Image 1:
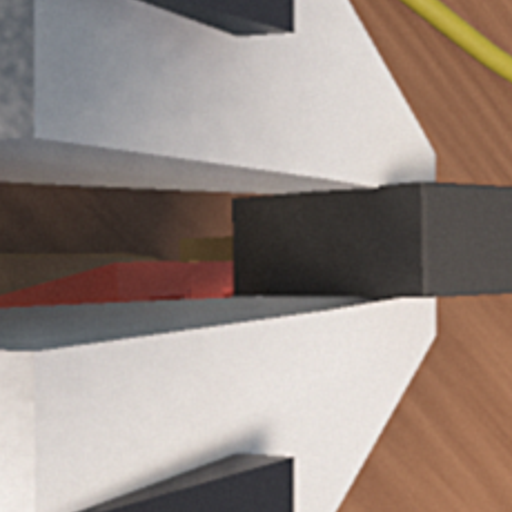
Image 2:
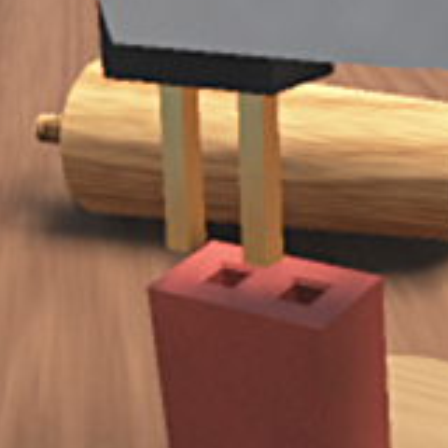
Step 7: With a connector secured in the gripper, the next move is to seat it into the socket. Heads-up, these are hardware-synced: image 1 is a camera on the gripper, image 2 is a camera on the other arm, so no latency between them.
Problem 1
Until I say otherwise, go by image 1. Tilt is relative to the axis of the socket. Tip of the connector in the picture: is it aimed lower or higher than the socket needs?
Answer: higher
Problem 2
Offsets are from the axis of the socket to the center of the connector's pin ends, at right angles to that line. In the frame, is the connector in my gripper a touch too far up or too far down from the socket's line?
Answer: up
